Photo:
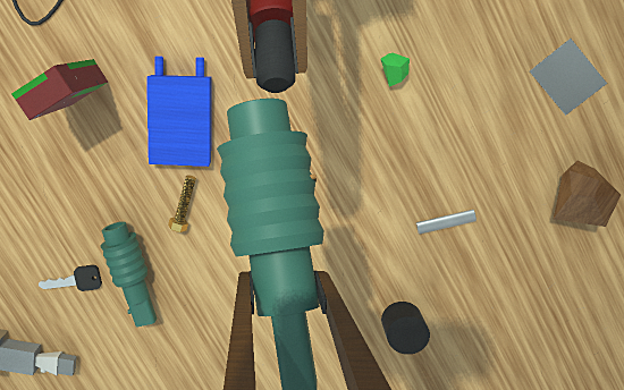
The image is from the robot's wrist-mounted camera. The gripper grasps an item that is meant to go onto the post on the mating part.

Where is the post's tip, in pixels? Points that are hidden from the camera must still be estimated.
(276, 85)
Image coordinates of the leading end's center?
(256, 107)
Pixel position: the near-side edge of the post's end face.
(276, 77)
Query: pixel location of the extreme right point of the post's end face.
(289, 84)
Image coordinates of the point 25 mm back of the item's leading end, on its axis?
(269, 188)
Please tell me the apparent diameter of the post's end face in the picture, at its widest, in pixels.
27
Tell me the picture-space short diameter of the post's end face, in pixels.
15
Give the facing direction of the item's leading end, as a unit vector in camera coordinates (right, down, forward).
[-0.14, -0.97, 0.20]
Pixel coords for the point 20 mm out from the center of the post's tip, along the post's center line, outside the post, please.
(279, 143)
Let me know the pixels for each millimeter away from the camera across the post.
1.9
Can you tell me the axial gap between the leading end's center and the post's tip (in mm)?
5.7
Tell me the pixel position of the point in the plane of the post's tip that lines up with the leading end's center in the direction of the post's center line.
(256, 92)
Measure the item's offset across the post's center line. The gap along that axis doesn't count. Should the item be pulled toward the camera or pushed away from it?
pulled
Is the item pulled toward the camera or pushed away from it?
pushed
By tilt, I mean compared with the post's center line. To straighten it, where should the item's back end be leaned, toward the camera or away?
It should be leaned toward the camera.
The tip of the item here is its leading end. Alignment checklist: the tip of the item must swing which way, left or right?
right
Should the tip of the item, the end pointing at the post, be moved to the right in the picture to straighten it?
Yes
